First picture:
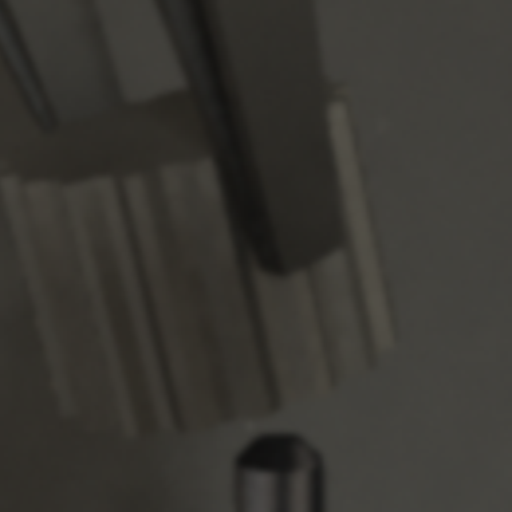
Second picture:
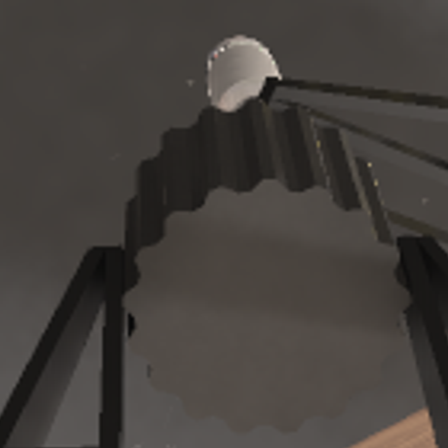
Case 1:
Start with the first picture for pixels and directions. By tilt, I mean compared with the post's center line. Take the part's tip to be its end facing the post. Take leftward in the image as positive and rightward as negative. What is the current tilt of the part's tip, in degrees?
-11°

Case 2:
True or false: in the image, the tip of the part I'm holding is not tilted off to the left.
True

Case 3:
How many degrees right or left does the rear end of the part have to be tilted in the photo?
11° right.

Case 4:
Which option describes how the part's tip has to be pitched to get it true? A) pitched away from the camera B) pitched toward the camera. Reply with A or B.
B

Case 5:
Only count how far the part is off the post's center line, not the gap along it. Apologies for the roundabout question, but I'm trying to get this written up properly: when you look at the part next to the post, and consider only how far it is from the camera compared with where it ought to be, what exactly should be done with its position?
Move it closer to the camera

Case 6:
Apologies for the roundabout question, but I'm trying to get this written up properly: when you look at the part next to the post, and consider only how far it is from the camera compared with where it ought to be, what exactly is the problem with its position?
It's too far from the camera

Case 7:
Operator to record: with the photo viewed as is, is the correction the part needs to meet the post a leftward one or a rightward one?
Rightward

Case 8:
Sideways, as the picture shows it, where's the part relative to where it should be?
Too far left

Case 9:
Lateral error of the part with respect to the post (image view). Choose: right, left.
Left
